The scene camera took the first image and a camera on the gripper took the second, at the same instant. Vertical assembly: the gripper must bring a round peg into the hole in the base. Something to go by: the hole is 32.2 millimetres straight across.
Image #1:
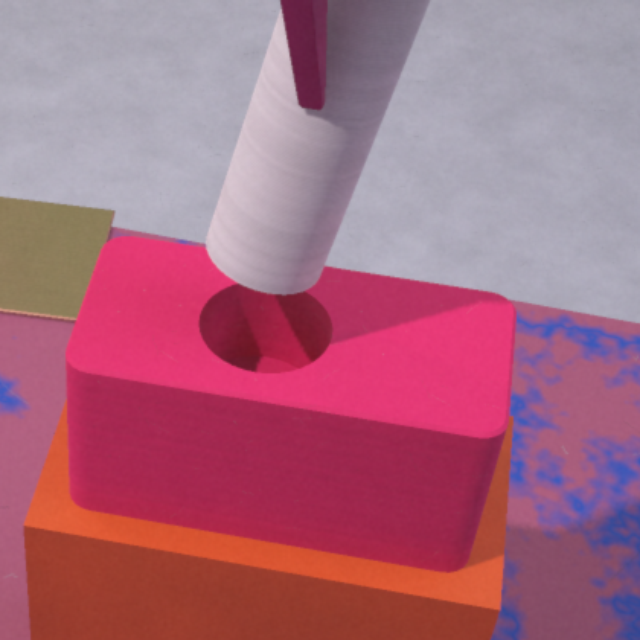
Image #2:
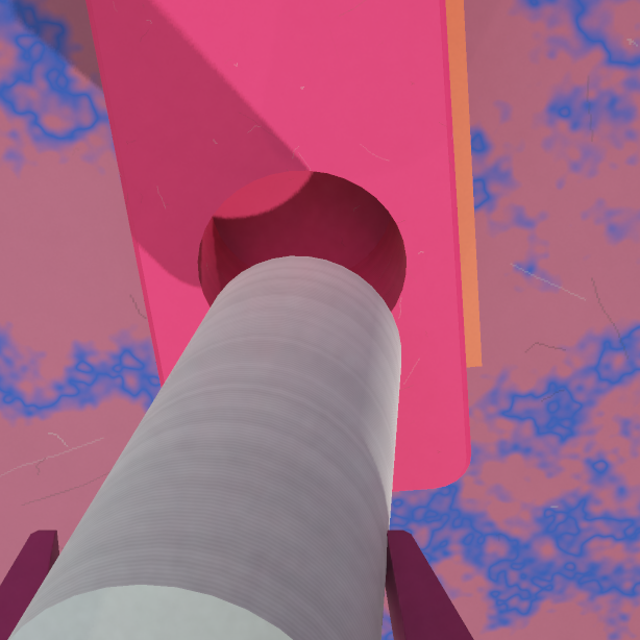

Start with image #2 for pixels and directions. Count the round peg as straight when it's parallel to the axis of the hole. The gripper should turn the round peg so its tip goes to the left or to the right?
So the tip goes to the left.

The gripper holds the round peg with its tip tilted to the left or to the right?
The tip is tilted to the right.

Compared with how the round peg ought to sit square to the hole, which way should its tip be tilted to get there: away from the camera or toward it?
Toward it

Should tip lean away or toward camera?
toward

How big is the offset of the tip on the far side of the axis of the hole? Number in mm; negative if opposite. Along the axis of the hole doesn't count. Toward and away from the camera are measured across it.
2

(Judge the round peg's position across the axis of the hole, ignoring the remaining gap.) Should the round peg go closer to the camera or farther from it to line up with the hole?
Closer
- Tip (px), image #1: (263, 254)
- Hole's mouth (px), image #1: (265, 325)
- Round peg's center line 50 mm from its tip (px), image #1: (331, 68)
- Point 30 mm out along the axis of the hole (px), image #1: (276, 229)
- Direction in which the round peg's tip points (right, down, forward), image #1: [-0.24, 0.68, 0.69]
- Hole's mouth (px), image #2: (301, 267)
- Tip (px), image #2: (300, 352)
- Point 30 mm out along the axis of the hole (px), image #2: (301, 371)
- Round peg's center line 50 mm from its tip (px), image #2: (240, 537)
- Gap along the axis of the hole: 22 mm
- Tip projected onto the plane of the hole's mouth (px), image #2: (300, 280)
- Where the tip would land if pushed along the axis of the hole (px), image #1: (257, 322)

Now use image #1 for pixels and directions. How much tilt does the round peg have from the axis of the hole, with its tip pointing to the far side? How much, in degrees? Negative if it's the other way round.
-4.5

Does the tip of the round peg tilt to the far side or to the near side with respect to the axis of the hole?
Near side

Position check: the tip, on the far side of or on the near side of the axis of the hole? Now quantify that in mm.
Far side, 1 mm

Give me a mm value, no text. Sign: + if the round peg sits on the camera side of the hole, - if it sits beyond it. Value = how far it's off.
-1
